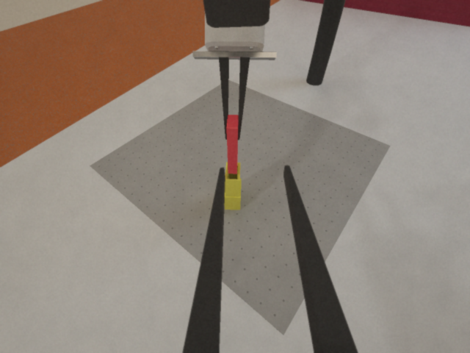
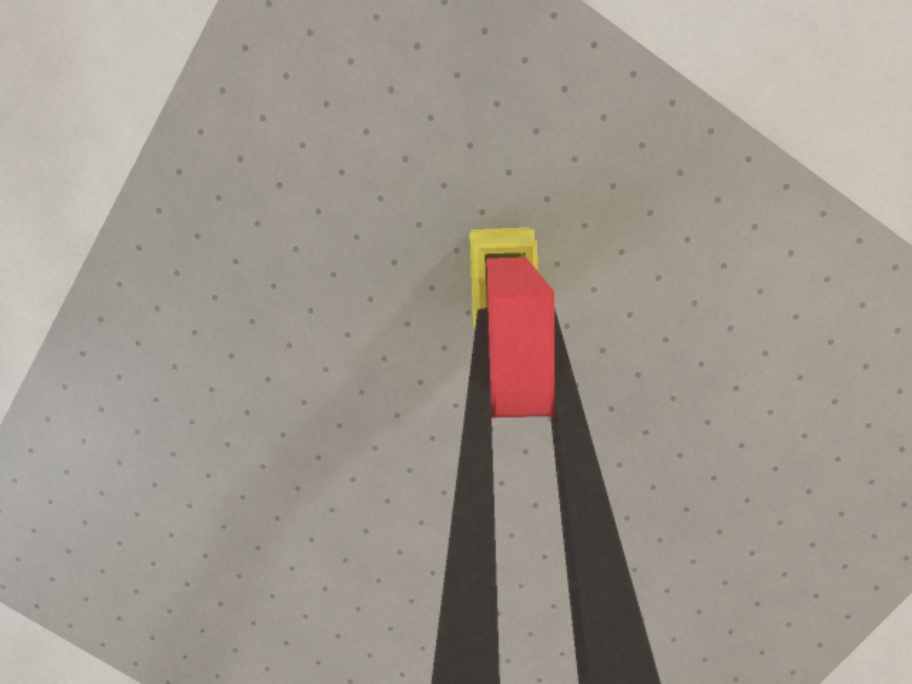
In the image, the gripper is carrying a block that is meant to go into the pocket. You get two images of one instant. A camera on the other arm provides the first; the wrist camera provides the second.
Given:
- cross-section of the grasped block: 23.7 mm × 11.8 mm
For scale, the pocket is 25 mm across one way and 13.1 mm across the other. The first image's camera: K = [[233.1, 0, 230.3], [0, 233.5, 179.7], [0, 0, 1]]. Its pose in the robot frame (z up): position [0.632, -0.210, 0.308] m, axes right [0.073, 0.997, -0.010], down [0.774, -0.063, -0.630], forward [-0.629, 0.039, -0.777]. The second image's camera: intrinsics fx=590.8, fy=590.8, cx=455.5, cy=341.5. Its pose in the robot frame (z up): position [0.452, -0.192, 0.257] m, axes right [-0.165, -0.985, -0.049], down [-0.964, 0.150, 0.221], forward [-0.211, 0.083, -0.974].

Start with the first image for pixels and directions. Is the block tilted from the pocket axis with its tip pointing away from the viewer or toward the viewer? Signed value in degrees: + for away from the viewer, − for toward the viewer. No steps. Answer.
0
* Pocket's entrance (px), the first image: (232, 171)
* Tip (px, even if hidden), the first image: (232, 167)
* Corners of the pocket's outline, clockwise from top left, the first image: (228, 164), (238, 164), (237, 178), (227, 178)
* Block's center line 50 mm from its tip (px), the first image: (232, 138)
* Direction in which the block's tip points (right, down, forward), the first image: [0.01, 0.63, 0.78]
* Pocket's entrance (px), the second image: (506, 293)
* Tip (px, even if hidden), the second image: (507, 296)
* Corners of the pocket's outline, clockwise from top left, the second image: (484, 254), (526, 252), (527, 331), (487, 332)
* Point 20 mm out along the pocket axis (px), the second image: (508, 303)
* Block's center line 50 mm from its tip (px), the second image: (515, 330)
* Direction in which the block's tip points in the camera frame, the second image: [0.05, -0.22, 0.97]
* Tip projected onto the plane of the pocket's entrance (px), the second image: (506, 293)
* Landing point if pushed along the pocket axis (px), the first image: (232, 171)
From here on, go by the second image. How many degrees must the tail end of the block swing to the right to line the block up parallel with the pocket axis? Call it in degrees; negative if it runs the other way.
0
